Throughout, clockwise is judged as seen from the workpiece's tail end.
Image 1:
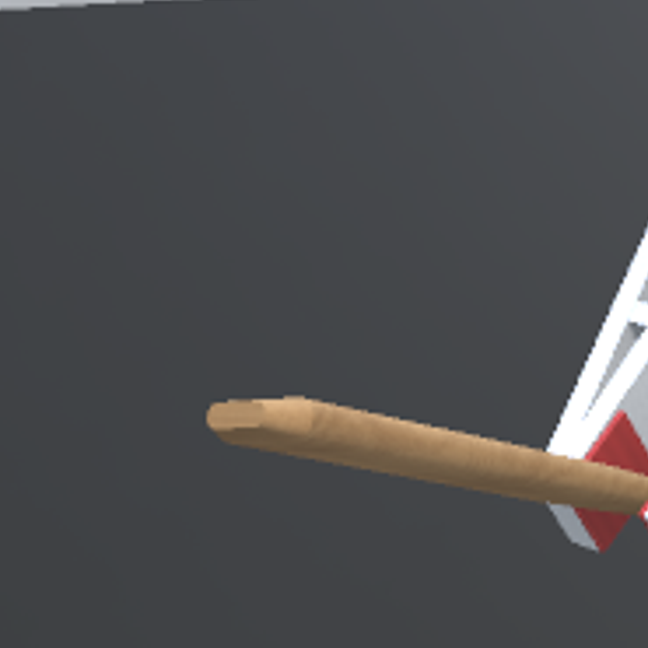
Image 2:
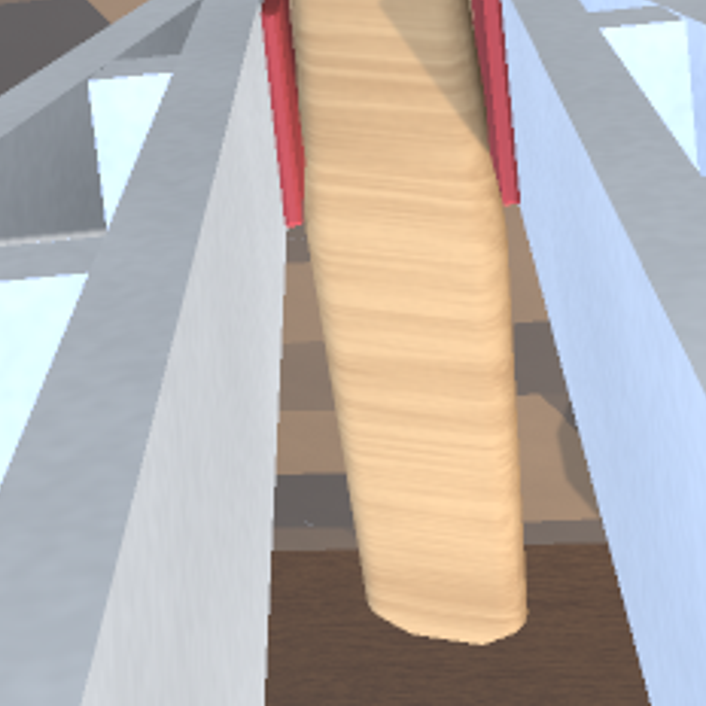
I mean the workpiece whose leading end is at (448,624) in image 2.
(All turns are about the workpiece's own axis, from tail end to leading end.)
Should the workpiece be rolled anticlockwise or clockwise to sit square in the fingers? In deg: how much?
14.6 deg anticlockwise

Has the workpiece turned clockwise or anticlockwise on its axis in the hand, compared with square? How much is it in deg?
14.6 deg clockwise
